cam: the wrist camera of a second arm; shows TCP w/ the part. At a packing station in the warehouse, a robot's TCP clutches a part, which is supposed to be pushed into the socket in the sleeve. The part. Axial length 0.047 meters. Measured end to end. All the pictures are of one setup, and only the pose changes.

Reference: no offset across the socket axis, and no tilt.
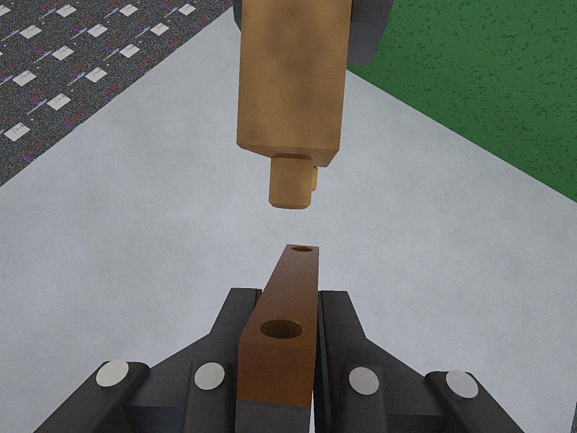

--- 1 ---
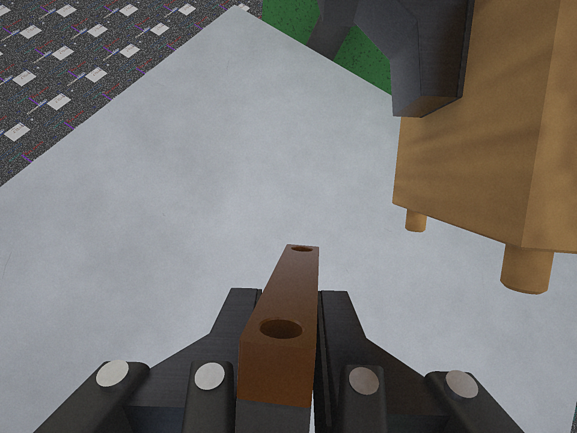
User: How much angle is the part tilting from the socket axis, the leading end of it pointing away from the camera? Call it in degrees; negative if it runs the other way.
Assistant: 0
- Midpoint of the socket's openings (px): [295, 274]
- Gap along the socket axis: 6.8 mm

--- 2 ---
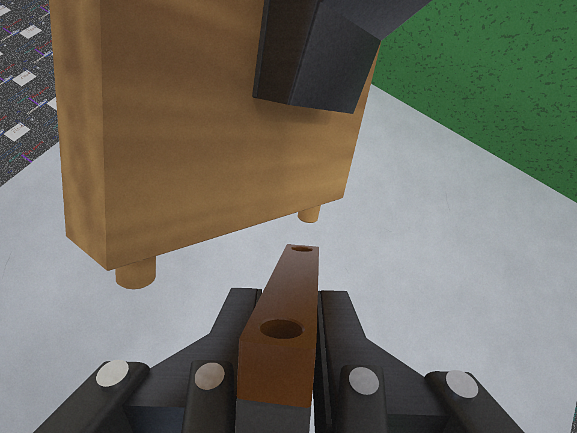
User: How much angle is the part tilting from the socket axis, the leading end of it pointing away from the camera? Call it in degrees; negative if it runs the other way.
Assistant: 13
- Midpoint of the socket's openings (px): [295, 274]
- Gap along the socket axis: 5.8 mm
